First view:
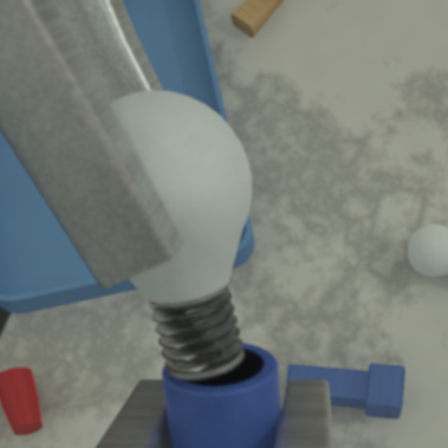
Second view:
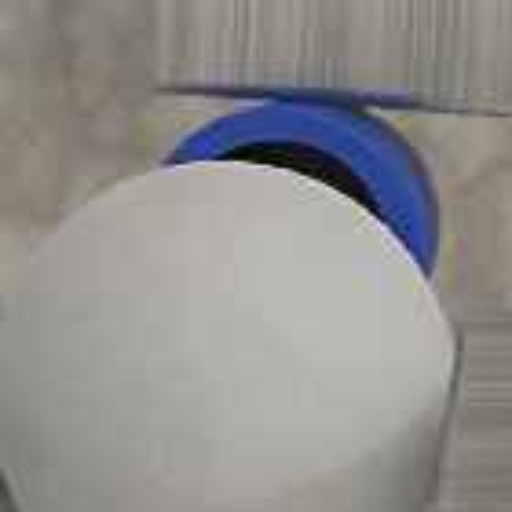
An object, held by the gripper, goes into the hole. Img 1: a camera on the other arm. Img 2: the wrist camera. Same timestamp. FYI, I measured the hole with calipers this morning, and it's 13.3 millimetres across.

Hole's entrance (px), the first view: (220, 365)
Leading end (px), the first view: (205, 363)
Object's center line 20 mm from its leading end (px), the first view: (173, 231)
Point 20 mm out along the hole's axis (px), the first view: (207, 236)
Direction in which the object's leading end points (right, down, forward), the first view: [0.14, 0.86, 0.49]
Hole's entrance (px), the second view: (278, 250)
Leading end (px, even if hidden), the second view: (296, 283)
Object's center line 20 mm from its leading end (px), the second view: (244, 363)
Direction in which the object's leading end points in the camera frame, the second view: [0.03, -0.28, 0.96]
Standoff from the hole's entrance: 1.1 mm
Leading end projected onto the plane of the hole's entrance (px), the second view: (298, 281)
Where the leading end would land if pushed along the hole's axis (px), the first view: (206, 369)
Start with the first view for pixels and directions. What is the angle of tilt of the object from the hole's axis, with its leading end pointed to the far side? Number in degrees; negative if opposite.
-3
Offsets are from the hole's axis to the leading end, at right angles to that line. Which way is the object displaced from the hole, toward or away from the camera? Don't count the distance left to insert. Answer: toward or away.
toward
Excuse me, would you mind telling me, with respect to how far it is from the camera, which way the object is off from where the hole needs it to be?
Too near the camera
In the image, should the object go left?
No
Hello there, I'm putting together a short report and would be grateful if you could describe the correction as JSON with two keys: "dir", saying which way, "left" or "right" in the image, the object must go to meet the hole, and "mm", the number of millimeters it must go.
{"dir": "right", "mm": 2.0}
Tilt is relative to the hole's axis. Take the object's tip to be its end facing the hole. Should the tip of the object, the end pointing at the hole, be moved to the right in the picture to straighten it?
No
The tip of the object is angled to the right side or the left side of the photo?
It is angled to the right side.
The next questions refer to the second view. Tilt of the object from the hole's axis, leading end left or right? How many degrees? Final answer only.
2° right
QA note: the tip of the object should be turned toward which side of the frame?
Left
